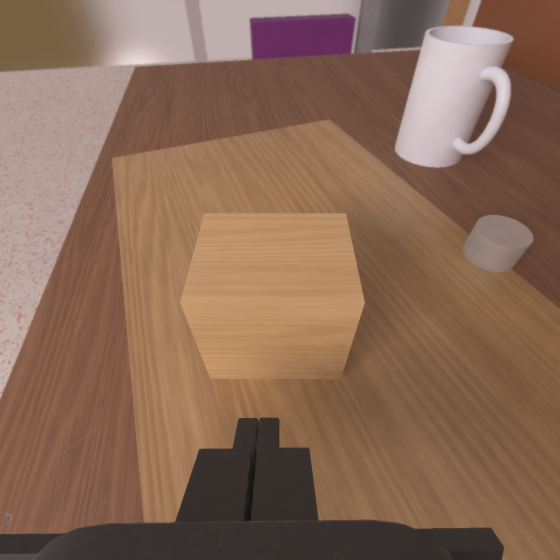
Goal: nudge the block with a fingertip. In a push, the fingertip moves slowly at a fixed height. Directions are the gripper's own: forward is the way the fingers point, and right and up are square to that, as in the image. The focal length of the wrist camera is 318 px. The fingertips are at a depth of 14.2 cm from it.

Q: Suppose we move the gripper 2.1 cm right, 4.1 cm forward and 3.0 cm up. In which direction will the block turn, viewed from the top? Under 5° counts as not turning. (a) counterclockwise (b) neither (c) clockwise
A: a

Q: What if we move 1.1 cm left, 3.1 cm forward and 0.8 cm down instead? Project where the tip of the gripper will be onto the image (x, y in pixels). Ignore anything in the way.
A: (242, 402)

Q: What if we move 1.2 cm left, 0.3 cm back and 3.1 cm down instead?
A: (234, 489)

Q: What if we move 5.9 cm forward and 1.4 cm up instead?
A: (264, 343)

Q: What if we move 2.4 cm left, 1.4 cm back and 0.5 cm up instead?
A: (197, 440)
